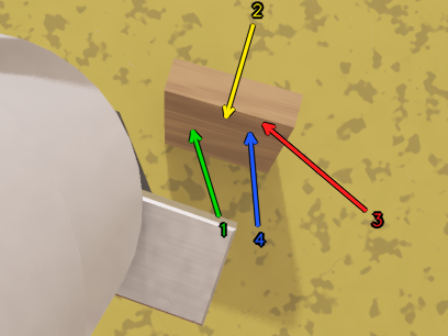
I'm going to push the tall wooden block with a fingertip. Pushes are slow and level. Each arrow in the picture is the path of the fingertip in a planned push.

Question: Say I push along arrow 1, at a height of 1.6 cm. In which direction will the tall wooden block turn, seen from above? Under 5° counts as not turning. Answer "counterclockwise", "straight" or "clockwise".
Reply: clockwise
